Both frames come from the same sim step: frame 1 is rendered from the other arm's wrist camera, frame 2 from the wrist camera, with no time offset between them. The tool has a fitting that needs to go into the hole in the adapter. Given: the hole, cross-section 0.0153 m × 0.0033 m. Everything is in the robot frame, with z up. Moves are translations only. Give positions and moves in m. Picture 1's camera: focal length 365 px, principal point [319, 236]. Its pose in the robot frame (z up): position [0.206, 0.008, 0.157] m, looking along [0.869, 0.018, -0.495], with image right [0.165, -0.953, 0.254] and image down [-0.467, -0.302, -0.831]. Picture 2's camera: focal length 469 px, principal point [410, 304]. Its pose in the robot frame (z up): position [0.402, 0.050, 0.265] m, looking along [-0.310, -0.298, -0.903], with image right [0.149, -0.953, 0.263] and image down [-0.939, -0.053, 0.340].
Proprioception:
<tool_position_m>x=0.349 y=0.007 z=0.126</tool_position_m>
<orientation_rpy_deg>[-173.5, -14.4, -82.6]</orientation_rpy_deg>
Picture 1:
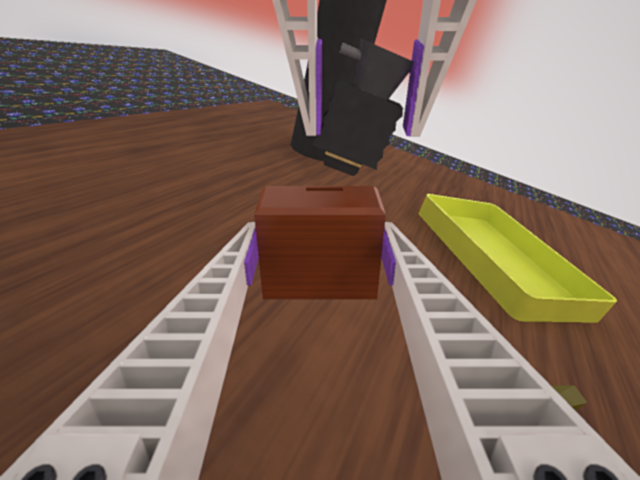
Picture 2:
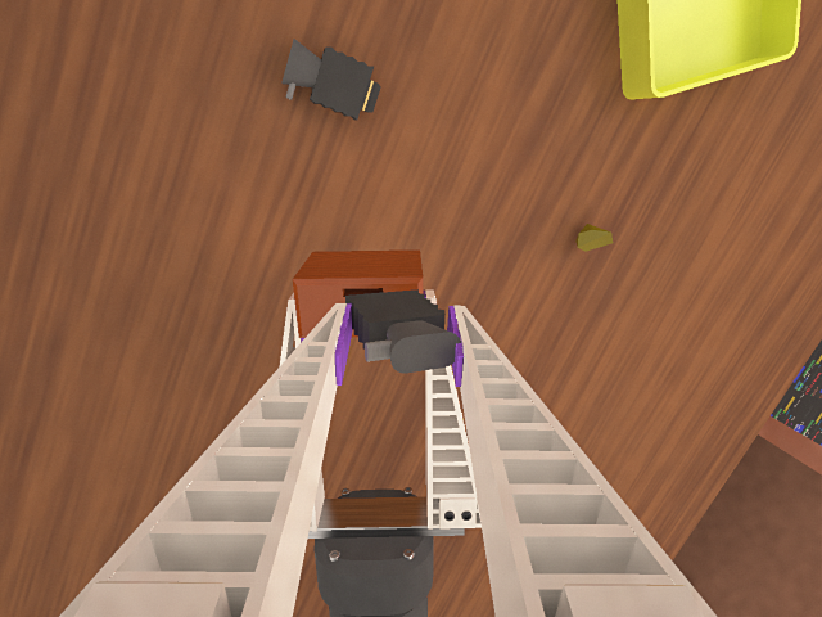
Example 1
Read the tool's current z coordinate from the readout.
0.126

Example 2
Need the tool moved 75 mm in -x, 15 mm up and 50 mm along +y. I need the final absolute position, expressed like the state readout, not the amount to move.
x=0.274 y=0.057 z=0.141

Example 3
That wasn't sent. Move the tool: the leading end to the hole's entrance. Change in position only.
x=-0.001 y=0.003 z=-0.010
